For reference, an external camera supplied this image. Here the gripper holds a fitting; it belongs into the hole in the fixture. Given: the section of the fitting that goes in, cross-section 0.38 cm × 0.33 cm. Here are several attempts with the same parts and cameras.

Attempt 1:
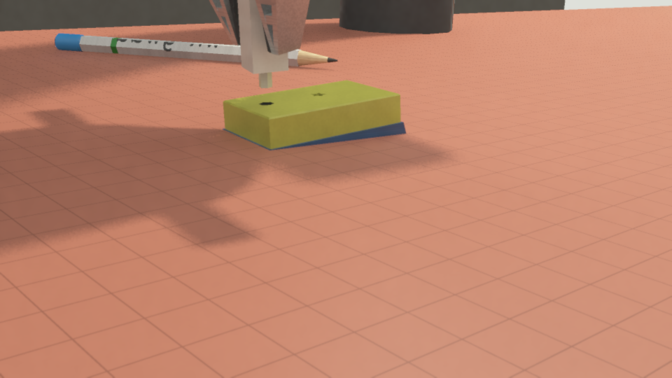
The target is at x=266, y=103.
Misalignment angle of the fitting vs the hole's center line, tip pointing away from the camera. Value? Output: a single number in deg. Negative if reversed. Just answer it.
+1

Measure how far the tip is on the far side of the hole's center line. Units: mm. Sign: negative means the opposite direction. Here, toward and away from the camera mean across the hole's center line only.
+1.9

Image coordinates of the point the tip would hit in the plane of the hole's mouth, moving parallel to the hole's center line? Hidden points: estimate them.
x=266, y=102

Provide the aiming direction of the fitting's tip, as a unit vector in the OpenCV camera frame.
[0.02, 0.94, 0.35]

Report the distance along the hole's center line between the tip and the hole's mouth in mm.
4.4 mm

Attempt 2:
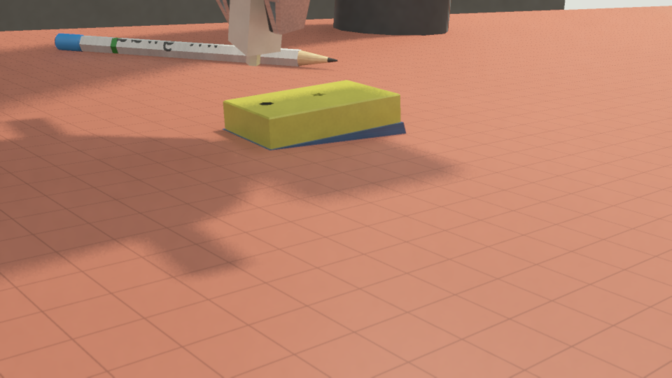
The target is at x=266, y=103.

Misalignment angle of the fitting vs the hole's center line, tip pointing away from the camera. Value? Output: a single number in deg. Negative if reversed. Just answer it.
+15

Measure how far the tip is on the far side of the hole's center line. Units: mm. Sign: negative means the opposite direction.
-2.0

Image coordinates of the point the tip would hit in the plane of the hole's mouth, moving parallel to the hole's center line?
x=255, y=105

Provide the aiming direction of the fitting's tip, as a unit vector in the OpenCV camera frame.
[-0.12, 0.83, 0.54]

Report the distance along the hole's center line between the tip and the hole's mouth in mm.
11.8 mm

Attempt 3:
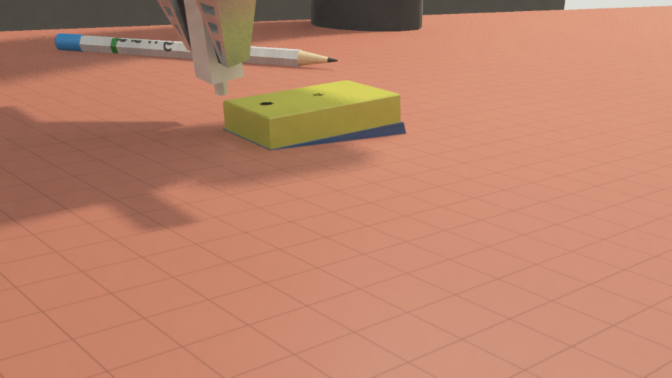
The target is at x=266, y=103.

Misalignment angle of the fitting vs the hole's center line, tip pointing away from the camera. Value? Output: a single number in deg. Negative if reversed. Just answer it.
+6

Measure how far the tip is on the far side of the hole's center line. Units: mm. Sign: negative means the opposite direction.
+11.3

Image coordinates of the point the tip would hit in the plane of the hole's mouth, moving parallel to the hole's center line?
x=222, y=97

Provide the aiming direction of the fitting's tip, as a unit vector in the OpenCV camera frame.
[0.07, 0.90, 0.43]

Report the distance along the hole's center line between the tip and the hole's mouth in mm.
1.1 mm

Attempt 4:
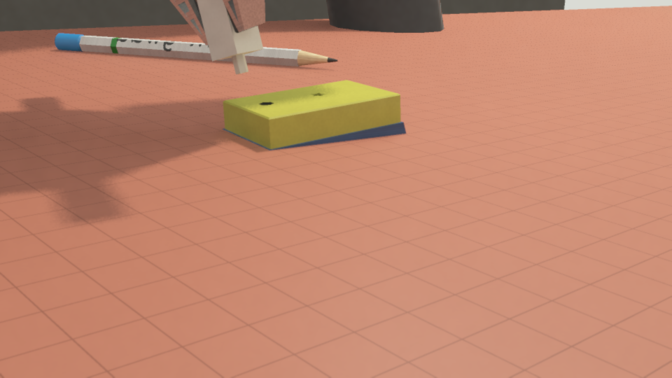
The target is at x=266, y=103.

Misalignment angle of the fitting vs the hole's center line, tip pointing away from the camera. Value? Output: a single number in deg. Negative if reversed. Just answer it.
-12

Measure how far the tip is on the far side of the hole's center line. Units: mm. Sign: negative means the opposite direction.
+7.1

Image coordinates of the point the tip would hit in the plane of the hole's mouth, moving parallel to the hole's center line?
x=244, y=99

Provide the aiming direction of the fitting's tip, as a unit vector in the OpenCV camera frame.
[0.23, 0.96, 0.14]

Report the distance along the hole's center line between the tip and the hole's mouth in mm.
7.6 mm

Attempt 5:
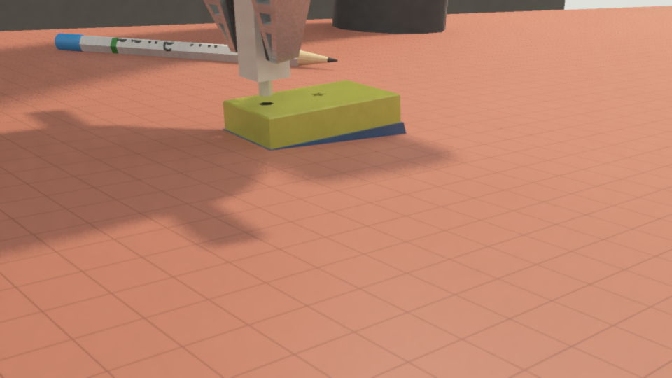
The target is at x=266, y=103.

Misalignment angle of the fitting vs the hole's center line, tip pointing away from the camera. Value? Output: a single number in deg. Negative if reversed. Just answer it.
0

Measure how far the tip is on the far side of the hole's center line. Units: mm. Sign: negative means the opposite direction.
0.0

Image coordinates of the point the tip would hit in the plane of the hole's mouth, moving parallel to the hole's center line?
x=266, y=103

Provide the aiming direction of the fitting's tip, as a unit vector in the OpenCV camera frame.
[0.03, 0.94, 0.33]

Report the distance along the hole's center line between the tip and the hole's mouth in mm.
2.4 mm

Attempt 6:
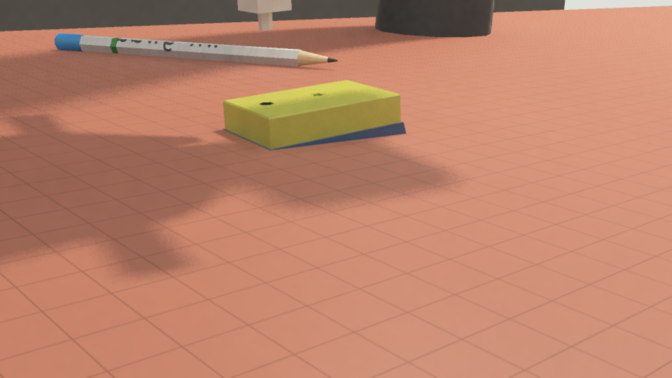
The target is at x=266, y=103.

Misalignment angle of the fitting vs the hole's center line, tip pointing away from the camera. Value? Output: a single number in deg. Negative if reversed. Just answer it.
0

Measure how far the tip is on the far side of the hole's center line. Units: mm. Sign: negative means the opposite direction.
-2.9

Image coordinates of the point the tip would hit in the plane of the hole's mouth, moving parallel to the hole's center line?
x=270, y=105

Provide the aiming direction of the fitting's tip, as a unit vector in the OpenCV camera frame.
[0.03, 0.94, 0.33]

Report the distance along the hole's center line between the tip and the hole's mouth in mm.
20.9 mm

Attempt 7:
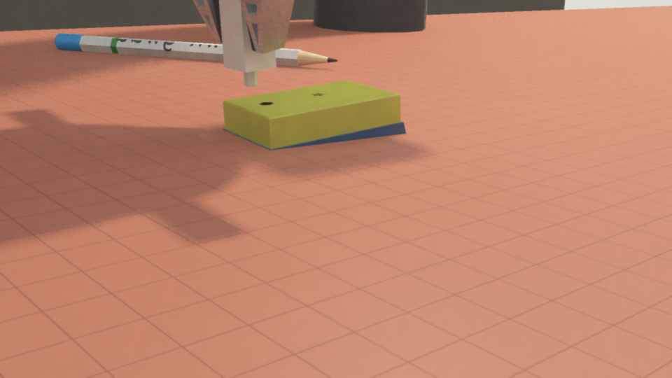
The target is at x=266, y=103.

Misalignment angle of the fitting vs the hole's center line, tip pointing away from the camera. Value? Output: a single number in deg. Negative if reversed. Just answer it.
0

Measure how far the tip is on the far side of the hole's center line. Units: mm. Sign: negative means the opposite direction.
+2.6

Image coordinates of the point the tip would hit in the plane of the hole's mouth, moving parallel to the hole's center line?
x=252, y=102

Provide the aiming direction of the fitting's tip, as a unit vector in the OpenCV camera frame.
[0.03, 0.94, 0.33]

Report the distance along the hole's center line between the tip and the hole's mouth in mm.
4.8 mm

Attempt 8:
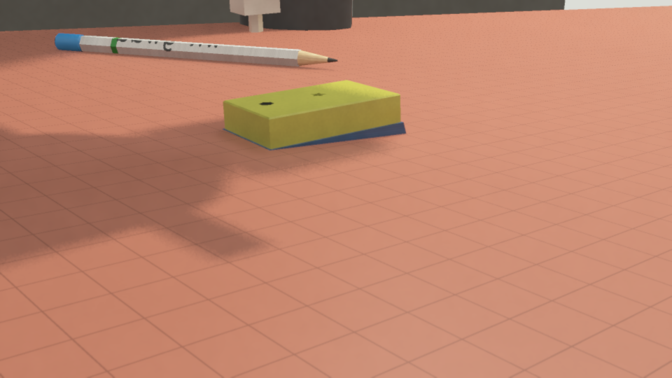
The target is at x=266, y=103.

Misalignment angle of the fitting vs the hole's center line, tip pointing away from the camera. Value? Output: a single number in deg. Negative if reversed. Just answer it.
0

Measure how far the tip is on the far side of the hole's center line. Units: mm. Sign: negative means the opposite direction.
-0.6

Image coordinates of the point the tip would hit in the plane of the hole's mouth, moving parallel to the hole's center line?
x=260, y=104

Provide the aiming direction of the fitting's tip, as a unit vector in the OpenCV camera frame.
[0.03, 0.94, 0.33]

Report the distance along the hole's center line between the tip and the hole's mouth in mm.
20.2 mm
